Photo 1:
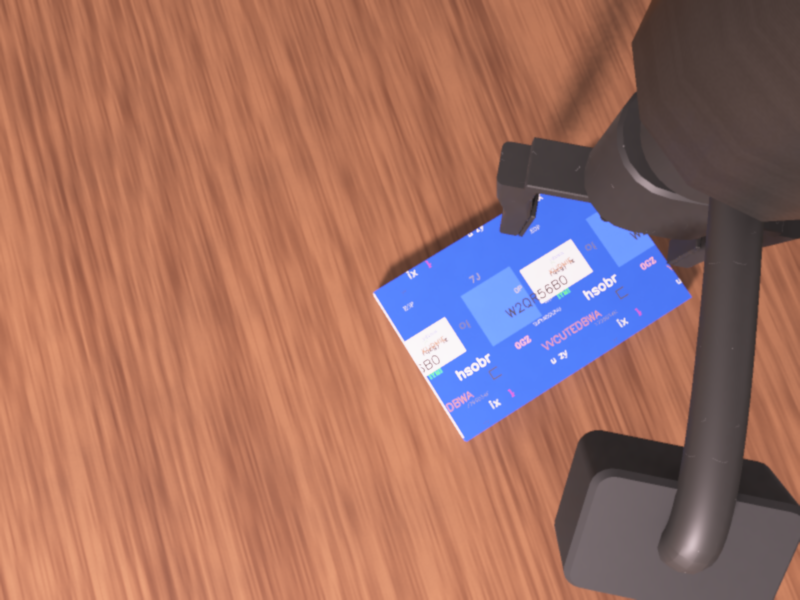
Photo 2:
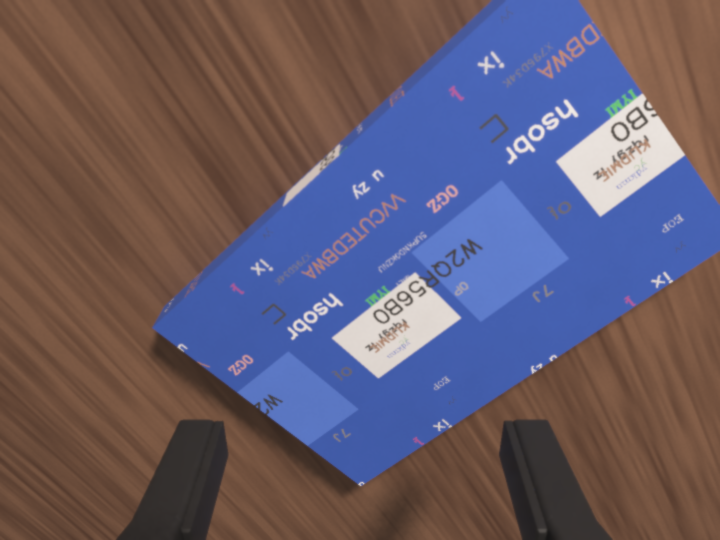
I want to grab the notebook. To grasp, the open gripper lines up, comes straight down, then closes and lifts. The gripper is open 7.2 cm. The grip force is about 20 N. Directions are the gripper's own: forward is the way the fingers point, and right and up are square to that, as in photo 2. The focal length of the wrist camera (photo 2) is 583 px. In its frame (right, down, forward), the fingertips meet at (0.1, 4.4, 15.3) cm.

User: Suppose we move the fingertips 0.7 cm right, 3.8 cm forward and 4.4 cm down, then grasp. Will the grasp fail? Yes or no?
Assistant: Yes

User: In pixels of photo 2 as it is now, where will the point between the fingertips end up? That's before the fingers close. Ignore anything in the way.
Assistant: (383, 451)
